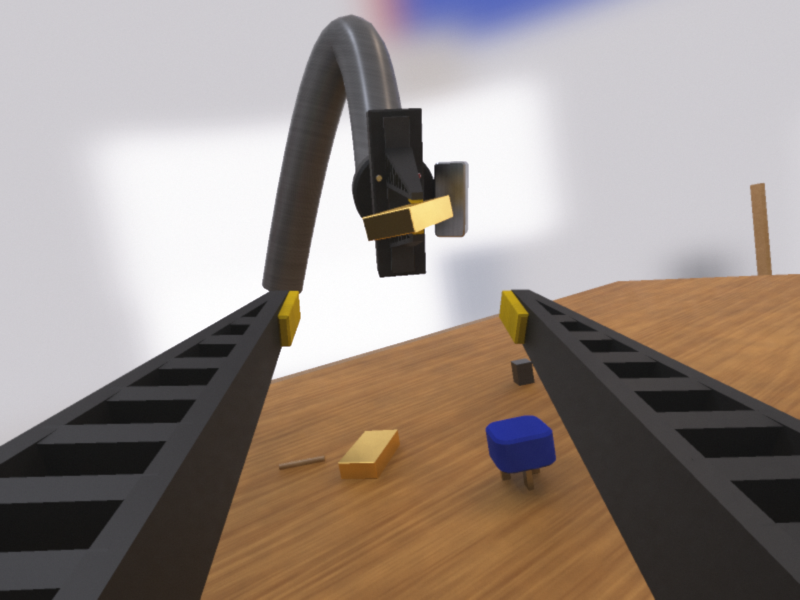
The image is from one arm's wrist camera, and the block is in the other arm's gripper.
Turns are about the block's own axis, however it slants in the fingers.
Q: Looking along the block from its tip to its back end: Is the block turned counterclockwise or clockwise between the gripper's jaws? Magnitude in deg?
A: counterclockwise, 13 degrees
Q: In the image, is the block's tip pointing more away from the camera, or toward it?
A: toward
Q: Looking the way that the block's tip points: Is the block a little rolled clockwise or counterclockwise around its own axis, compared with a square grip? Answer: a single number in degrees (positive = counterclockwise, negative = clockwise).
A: -13
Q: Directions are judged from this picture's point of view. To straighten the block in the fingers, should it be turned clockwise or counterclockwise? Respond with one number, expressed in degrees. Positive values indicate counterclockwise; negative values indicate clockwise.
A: -13
